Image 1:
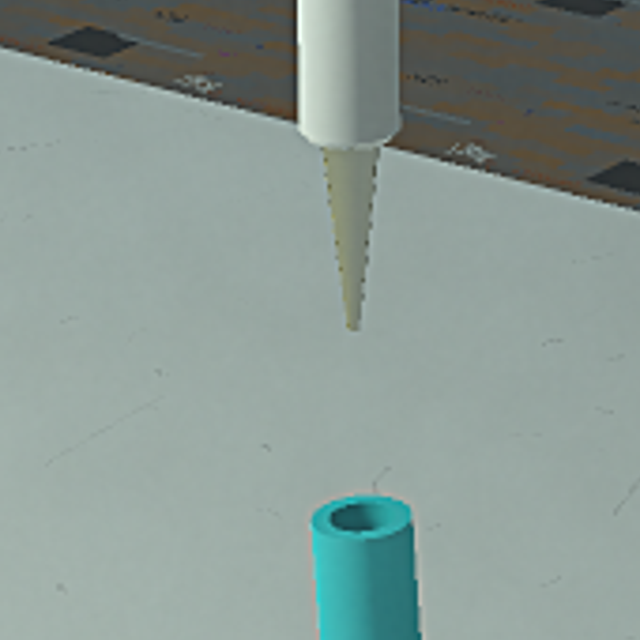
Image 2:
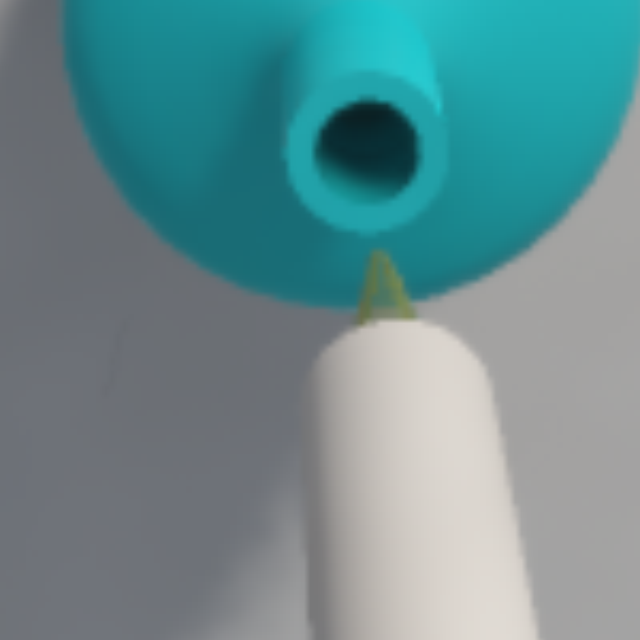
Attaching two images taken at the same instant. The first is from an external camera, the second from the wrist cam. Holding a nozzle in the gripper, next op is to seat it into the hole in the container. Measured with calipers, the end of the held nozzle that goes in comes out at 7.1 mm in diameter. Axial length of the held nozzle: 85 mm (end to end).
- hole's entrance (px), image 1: [361, 517]
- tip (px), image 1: [353, 329]
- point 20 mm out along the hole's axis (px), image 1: [350, 367]
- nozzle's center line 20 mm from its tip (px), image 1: [350, 172]
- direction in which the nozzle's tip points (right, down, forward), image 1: [0.02, 0.97, 0.26]
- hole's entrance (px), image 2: [367, 152]
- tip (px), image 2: [379, 259]
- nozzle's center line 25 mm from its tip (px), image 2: [396, 407]
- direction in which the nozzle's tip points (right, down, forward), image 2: [-0.02, -0.52, 0.86]
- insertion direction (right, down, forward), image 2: [-0.01, -0.45, 0.89]
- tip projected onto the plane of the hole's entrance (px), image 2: [368, 164]
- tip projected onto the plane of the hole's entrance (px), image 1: [367, 514]
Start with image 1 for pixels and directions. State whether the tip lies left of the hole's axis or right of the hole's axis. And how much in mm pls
0.7 mm right
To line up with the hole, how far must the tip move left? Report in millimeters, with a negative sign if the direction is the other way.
+0.7
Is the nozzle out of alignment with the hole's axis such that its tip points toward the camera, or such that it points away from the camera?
toward
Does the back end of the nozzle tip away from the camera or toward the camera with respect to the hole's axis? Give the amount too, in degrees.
3 deg away
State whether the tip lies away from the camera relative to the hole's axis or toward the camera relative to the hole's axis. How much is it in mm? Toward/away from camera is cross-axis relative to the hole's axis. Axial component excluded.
0.6 mm away
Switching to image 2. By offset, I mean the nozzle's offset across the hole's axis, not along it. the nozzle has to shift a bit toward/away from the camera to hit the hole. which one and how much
toward, 0.9 mm
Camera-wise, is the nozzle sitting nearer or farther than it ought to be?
farther
